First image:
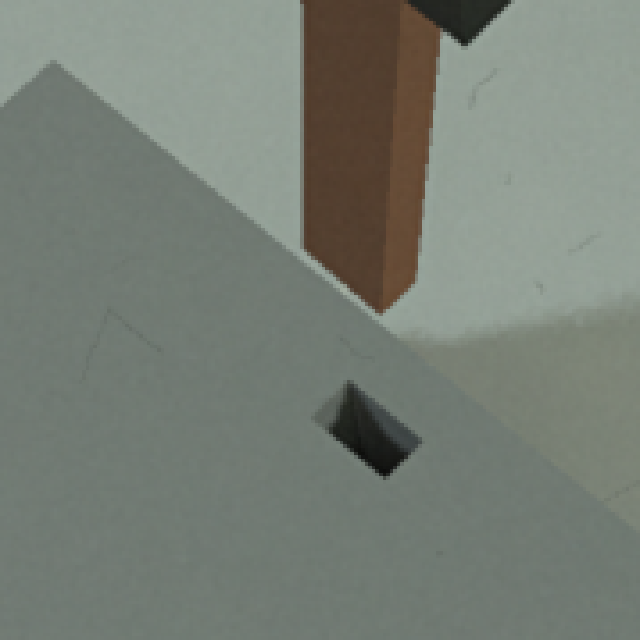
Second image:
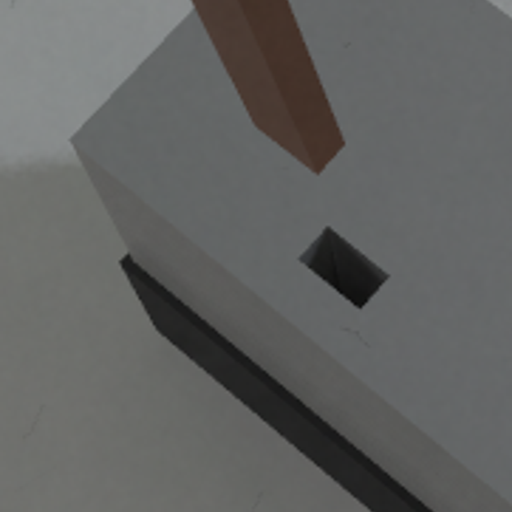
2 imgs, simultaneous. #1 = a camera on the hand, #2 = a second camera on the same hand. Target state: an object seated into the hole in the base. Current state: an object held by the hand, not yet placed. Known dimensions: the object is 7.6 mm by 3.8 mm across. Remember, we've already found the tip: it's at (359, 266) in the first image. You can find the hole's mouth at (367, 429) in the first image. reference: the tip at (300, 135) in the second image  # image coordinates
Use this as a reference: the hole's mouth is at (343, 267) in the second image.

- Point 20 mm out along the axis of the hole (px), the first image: (348, 329)
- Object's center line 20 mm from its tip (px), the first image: (365, 132)
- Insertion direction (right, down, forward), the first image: [-0.03, 0.37, 0.93]
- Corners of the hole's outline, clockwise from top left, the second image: (327, 226), (390, 276), (360, 309), (297, 259)
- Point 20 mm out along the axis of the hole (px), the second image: (332, 205)
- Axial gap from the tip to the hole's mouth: 34.2 mm
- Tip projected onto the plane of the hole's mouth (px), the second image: (325, 253)
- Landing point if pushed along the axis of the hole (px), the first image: (389, 447)
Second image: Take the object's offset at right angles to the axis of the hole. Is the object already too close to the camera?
No
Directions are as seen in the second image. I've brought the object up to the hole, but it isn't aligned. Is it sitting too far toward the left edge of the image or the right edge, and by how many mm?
The left edge, 1.7 mm
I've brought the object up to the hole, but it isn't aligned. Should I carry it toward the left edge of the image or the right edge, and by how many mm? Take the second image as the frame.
The right edge, 1.7 mm
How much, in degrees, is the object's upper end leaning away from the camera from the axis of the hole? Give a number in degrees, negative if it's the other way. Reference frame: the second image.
2
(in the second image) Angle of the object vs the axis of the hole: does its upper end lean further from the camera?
Yes
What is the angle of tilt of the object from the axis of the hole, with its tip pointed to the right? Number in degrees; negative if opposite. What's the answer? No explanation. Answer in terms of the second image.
5
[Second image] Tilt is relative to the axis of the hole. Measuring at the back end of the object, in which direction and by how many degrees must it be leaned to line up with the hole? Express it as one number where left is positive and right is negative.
-5°
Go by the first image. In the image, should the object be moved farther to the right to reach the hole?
No
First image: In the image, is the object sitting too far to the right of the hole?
Yes
